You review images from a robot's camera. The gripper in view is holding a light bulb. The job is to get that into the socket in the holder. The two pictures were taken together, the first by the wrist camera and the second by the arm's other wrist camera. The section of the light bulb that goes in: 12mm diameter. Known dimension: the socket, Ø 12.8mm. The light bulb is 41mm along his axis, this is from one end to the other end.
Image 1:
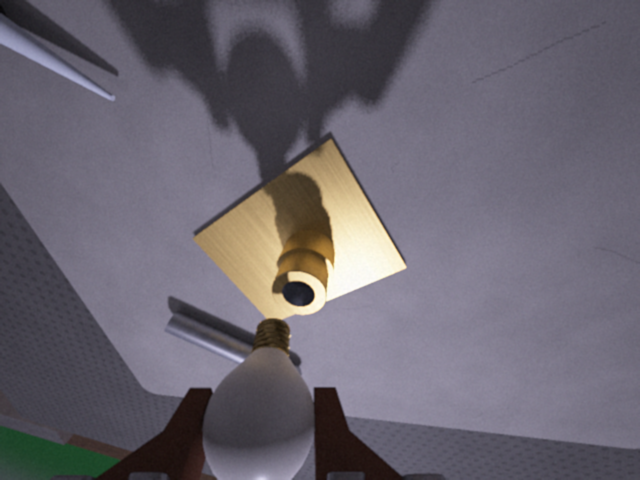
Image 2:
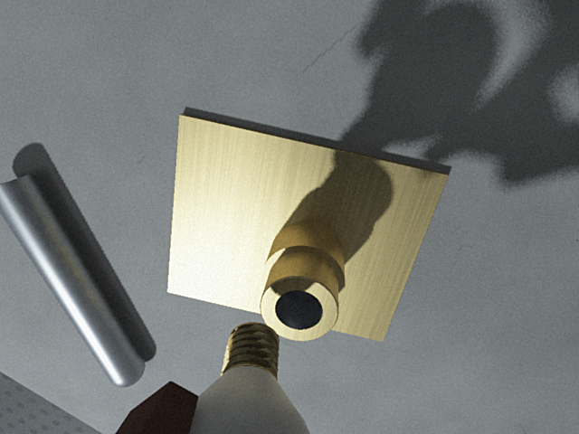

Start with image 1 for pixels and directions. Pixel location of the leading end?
(273, 329)

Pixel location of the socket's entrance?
(298, 294)

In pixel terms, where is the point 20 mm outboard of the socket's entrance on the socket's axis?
(287, 337)

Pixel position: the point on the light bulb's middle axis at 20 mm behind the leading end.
(265, 387)

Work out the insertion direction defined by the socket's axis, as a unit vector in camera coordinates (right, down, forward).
[0.15, -0.48, 0.86]

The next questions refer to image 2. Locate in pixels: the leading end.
(254, 338)

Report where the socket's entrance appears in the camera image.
(298, 310)

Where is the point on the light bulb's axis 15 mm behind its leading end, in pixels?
(246, 399)

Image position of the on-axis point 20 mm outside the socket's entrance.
(289, 370)

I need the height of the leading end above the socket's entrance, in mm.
11.9

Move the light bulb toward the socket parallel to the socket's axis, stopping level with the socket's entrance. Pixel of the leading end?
(263, 307)

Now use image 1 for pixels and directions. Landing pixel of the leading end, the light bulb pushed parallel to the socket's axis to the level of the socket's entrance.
(281, 305)

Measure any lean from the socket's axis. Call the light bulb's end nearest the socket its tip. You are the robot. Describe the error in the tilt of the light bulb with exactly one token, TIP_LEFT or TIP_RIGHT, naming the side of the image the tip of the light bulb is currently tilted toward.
TIP_LEFT

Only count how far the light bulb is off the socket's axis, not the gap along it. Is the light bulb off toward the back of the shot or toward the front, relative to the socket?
Toward the back

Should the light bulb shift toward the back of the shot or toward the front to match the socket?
Toward the front

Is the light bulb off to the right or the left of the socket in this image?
The left
